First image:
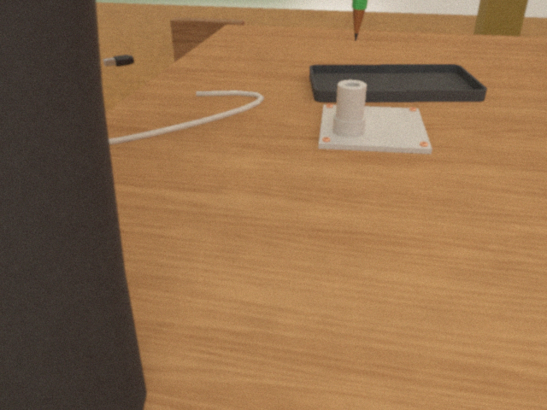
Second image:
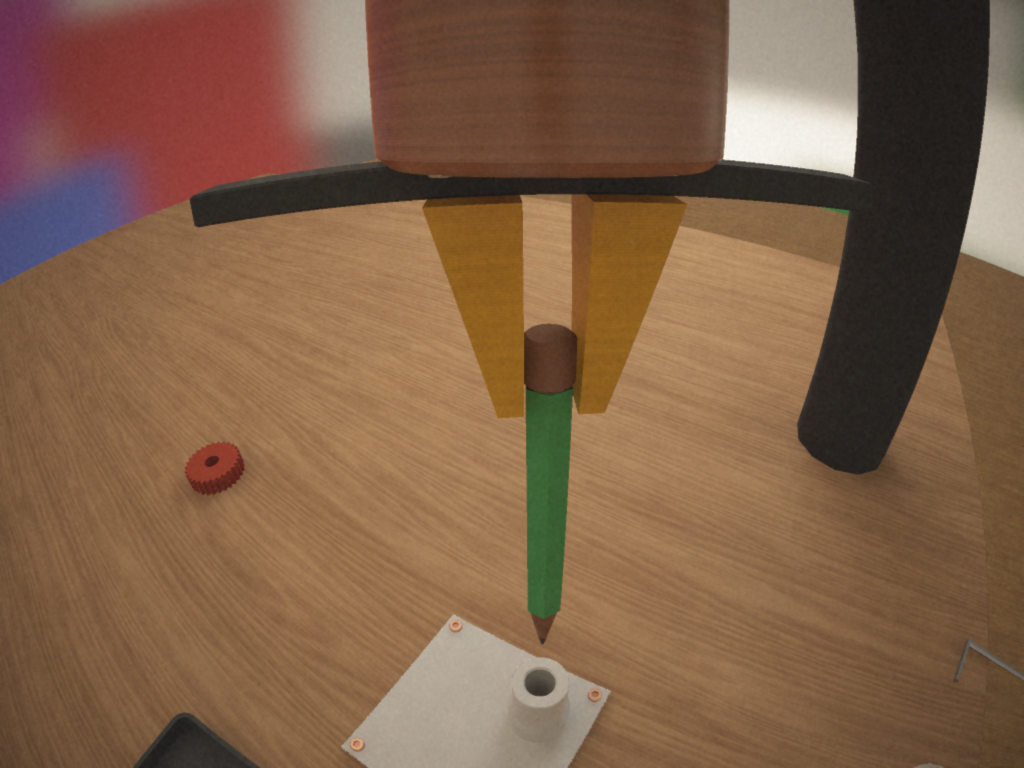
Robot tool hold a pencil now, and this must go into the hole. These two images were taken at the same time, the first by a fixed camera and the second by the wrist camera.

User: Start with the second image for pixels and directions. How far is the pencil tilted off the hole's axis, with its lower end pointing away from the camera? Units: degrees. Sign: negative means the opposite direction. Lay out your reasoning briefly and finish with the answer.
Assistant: If it were straight, the pencil would be seen about 28° from end-on
It's seen about 31° from end-on
Its rear end leans 31 - 28 = 3° farther from the camera, so its lower end points closer to the camera
Final answer: -3
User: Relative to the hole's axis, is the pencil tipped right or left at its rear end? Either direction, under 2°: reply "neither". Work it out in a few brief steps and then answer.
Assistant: Lower end at [542, 643]
50 mm back along its center line: [545, 542]
If it were straight, that would be at [546, 551]
The difference has a component of 1.8 px left
At about 3.95 px/mm, that's 1.8 / 3.95 = 0.5 mm
Its rear end leans asin(0.5 / 50) = 1° that way, so its lower end points right
Final answer: neither
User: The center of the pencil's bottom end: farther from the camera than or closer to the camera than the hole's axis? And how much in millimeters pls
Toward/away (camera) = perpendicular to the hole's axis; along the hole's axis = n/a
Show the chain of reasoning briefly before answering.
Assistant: The second image: lower end at [542, 643], hole at [540, 682]
The first image: lower end at [355, 40], hole at [352, 84]
Let g be the gap along the axis, d the offset away from the second image's camera, and s the offset to the right in the second image
s ≈ 0.0 mm
In the second image it looks 13.1 mm out along the axis: 0.4 g + 0.92 d = 13.1
In the first image it looks 30.9 mm out along the axis: 0.95 g - 0.26 d - 0.14 s = 30.9
Solving: g = 32.6 mm, d = 0.1 mm
Final answer: 0.1 mm farther
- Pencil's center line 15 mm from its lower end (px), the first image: [357, 19]
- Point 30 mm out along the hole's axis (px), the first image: [355, 44]
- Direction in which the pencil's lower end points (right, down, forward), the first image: [-0.03, 0.83, 0.56]
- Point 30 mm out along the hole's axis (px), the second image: [542, 646]
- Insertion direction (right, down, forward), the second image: [0.02, 0.83, 0.56]
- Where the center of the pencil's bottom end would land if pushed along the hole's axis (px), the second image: [540, 681]
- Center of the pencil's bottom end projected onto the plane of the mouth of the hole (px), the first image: [352, 84]
